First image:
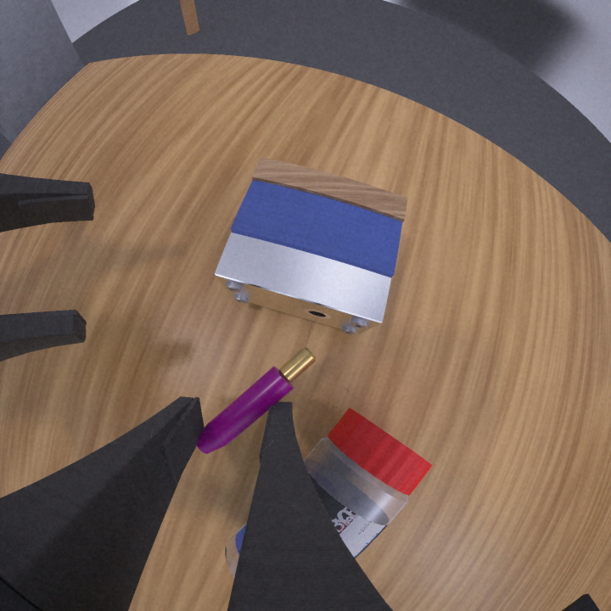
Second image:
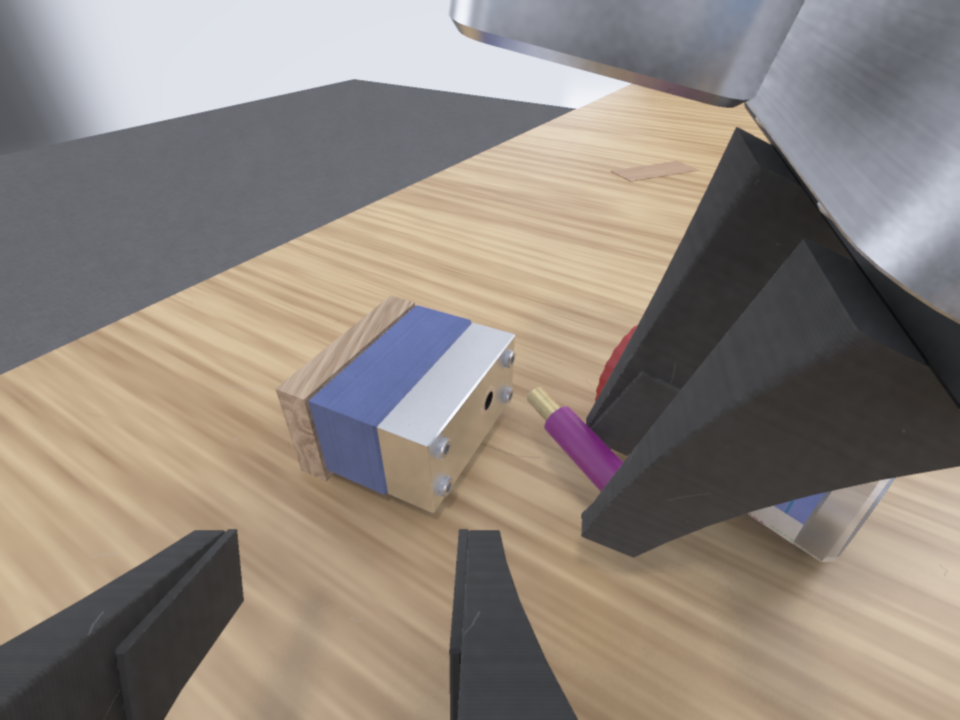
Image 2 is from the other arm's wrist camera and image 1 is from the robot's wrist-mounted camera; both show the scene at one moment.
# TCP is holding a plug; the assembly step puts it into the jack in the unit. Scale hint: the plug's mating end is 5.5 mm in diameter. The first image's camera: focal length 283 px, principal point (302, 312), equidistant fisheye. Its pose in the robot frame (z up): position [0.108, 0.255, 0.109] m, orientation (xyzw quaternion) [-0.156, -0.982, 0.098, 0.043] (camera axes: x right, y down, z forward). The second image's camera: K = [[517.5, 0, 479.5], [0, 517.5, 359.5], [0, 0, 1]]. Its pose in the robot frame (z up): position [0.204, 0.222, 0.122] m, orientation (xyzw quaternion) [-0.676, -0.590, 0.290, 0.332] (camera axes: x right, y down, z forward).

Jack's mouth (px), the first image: (317, 313)
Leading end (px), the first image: (311, 352)
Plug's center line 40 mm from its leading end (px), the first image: (214, 436)
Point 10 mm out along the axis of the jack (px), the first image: (309, 343)
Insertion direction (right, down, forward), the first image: [0.27, -0.94, 0.21]
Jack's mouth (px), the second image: (488, 400)
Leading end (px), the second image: (533, 393)
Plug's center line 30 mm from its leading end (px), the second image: (605, 470)
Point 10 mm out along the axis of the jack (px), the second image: (520, 411)
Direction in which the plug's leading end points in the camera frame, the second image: [-0.52, -0.59, 0.62]
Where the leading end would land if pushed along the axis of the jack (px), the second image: (490, 379)
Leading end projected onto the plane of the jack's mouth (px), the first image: (323, 310)

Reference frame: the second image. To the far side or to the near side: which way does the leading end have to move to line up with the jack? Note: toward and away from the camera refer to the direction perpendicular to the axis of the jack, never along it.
Far side

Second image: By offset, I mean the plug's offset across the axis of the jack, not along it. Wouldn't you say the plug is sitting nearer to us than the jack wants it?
Yes

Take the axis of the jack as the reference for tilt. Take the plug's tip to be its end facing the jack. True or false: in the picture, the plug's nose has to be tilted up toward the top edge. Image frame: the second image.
False

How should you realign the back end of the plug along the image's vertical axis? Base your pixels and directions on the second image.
Tilt it up

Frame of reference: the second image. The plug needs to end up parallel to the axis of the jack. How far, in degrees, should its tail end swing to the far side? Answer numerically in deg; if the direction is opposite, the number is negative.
+21

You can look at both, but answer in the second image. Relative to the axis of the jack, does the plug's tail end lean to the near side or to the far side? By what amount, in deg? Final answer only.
Near side, 21°

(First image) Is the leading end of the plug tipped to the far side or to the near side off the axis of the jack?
Near side
